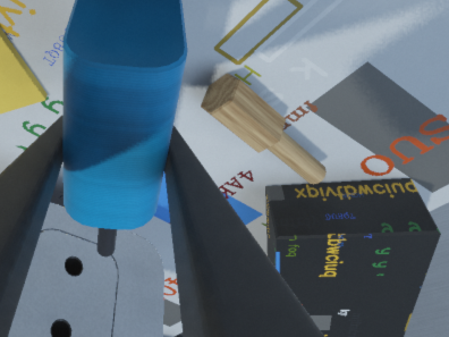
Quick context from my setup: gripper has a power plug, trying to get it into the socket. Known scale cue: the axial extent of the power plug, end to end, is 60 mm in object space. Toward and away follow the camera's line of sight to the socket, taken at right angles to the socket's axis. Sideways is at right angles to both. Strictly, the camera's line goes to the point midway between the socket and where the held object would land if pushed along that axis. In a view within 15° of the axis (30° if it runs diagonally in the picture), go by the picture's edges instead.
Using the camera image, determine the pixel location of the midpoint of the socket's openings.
(67, 296)
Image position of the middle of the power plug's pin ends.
(109, 215)
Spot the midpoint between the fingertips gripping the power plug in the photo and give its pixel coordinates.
(117, 126)
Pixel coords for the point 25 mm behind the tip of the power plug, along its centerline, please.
(115, 149)
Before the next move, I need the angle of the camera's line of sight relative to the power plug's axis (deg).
35.2
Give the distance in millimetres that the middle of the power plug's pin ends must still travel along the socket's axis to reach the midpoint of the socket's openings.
36 mm
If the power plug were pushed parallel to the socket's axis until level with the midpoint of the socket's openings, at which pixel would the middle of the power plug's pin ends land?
(58, 274)
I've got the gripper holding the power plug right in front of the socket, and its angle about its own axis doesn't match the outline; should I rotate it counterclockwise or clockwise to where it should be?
Rotate it 2.0° clockwise.
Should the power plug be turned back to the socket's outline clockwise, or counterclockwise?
clockwise
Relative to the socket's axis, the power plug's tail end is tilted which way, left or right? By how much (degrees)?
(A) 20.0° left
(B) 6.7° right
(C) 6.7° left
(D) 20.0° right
A
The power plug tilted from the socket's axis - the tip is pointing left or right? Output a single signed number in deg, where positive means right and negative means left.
20.0
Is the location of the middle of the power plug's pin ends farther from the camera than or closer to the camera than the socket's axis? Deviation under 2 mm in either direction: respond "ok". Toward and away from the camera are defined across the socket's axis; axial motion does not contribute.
farther
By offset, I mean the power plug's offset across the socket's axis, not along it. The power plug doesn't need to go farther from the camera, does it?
No, it doesn't.
